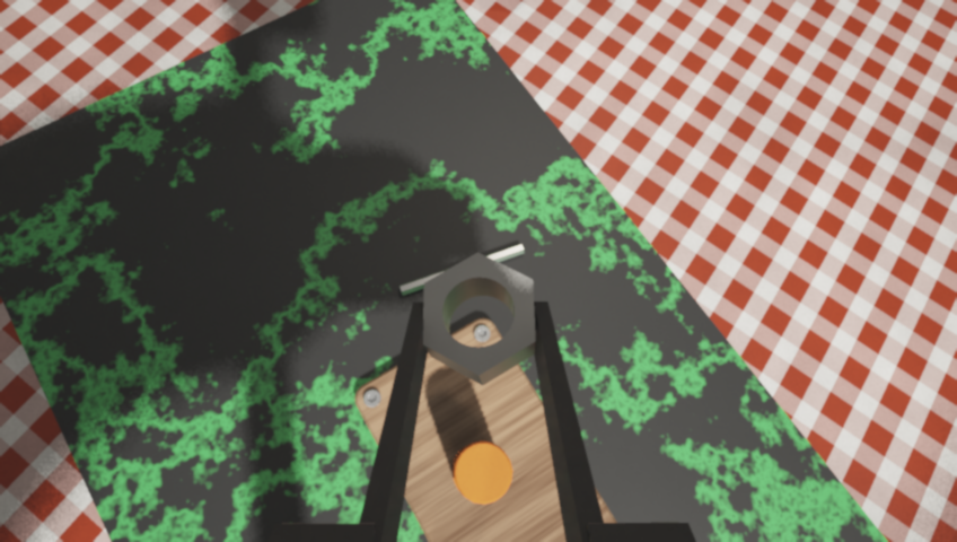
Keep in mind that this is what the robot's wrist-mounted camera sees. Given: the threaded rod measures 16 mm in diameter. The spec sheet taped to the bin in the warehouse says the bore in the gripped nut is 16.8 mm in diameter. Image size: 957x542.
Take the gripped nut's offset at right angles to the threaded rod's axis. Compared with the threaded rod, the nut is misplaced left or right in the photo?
Left

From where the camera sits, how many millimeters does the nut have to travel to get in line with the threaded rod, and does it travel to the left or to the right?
1.4 mm, to the right

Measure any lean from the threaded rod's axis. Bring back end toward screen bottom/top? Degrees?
Toward screen bottom, 3°

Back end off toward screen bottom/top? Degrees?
Toward screen top, 3°

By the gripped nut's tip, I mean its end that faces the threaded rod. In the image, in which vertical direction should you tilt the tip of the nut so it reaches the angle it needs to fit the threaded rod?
Up

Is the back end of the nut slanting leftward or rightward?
It slants leftward.

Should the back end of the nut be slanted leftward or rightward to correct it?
It should be slanted rightward.

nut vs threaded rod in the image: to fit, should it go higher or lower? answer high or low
low
